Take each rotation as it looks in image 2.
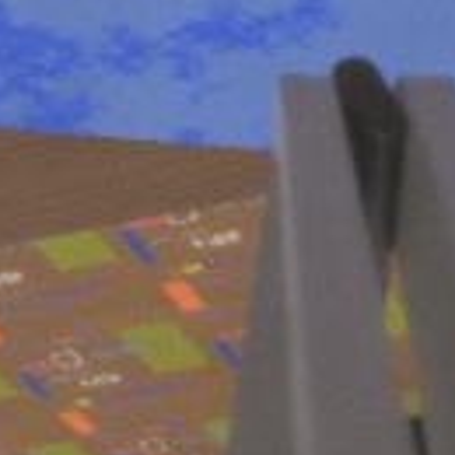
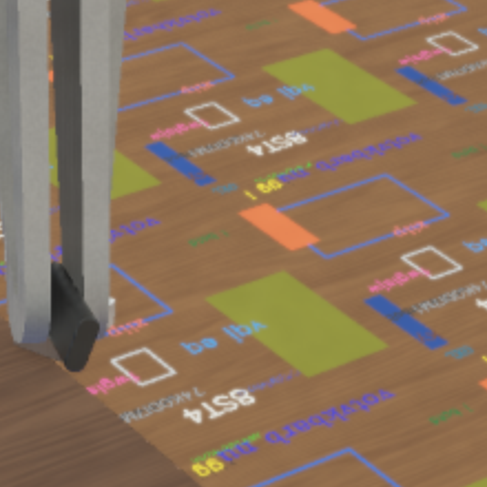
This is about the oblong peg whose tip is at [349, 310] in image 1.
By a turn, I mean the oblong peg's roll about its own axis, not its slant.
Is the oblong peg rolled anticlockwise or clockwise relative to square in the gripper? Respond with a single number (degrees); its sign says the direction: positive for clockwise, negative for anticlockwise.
18
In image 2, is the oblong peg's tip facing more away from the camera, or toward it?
Toward
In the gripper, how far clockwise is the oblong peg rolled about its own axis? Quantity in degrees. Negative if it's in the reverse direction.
18
